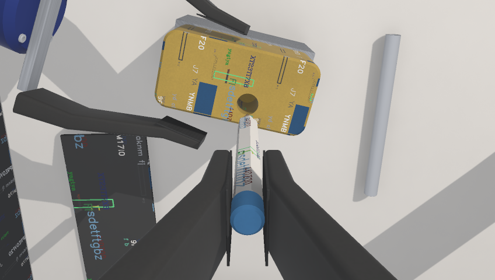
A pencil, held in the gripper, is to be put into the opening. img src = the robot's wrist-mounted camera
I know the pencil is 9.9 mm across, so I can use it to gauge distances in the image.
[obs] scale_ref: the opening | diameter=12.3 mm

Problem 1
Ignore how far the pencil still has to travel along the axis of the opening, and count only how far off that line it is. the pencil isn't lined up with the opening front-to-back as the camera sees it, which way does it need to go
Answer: forward, toward the camera
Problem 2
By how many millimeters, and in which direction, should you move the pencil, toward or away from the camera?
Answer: 1.2 mm toward the camera
